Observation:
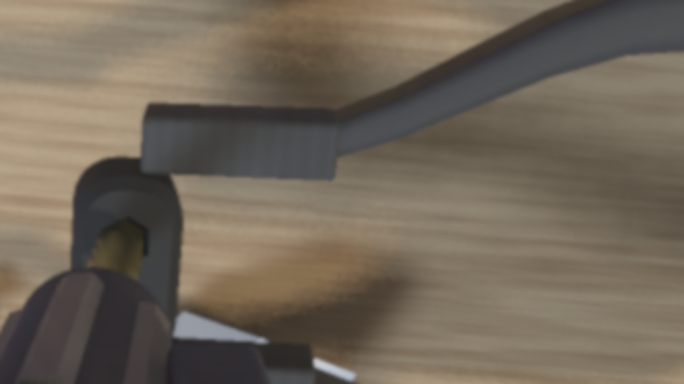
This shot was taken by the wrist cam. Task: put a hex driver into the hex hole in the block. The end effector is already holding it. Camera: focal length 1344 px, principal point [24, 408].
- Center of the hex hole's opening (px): [126, 241]
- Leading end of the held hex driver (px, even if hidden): [122, 240]
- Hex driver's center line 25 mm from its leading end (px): [110, 280]
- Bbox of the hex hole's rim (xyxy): [103, 218, 150, 265]
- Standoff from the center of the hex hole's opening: 2.7 mm
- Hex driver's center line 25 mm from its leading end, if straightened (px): [128, 291]
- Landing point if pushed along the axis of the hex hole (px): [121, 235]
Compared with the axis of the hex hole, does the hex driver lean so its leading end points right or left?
Right
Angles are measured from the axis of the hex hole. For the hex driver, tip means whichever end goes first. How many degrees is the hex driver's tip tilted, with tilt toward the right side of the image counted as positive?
5°
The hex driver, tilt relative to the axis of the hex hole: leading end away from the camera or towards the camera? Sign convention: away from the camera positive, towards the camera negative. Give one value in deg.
4
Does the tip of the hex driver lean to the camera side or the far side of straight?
It leans to the far side, by 4°.
